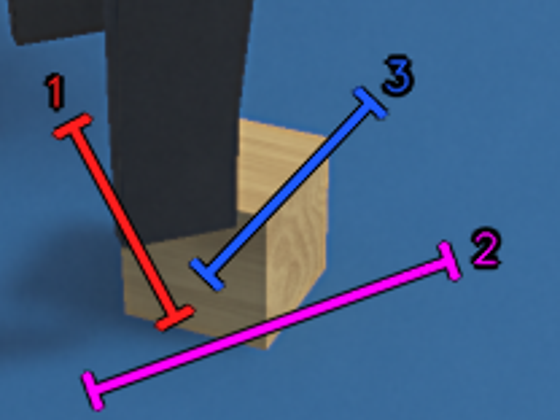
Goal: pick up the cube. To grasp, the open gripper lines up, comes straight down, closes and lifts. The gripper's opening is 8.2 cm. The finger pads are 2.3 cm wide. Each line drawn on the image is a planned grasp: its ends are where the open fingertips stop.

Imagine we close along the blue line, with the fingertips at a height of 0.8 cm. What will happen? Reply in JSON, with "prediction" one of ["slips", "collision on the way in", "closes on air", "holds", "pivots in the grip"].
{"prediction": "collision on the way in"}
